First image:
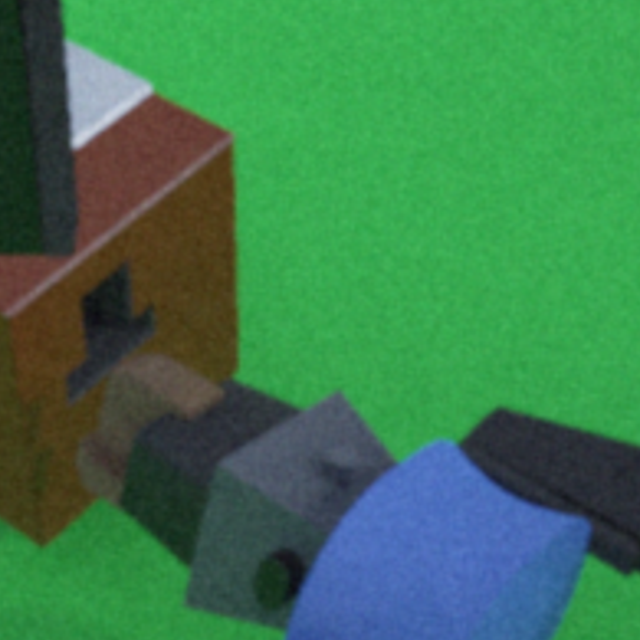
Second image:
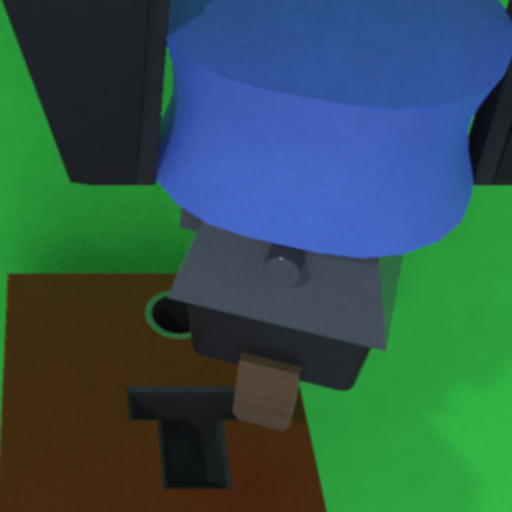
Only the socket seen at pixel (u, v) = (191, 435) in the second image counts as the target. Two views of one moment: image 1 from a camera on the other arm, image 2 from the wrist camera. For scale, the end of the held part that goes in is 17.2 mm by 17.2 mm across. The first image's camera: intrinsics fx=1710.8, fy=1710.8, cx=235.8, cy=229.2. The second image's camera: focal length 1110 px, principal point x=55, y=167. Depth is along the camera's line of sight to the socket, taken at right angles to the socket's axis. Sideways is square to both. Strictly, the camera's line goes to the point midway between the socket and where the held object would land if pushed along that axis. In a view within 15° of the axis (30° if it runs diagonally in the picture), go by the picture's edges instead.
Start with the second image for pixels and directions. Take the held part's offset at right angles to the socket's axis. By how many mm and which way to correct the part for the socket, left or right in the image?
10.5 mm left
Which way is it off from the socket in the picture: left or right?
Right
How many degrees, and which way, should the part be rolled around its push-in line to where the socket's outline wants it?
20° counterclockwise.
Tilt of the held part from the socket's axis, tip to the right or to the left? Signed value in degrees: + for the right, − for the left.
1
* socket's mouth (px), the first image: x=109, y=324
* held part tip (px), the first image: x=116, y=403
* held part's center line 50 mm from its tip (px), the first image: x=408, y=588
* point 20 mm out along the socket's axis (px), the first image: x=212, y=388
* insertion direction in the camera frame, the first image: [-0.77, -0.43, 0.47]
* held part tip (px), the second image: x=270, y=389
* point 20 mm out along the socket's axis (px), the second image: x=202, y=349
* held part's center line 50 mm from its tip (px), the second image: x=314, y=120
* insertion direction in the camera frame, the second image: [0.00, 0.77, 0.64]
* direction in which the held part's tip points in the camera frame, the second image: [0.01, 0.78, 0.63]
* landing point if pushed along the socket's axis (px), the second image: x=261, y=437
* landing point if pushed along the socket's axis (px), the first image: x=58, y=365
